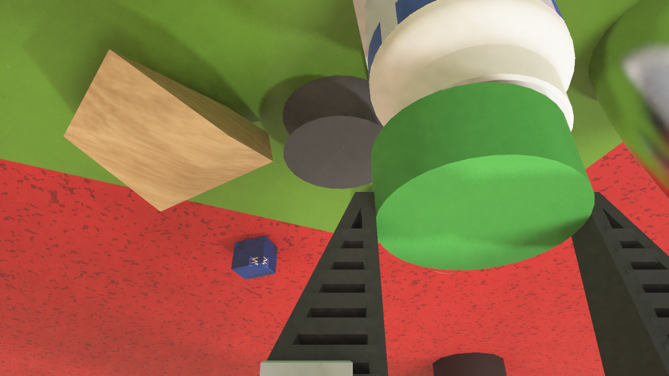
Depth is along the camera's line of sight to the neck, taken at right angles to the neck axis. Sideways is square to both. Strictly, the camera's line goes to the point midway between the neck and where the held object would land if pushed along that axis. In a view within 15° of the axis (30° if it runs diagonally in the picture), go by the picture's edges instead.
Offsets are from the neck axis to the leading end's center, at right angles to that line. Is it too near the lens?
Yes
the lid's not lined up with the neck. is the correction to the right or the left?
to the right
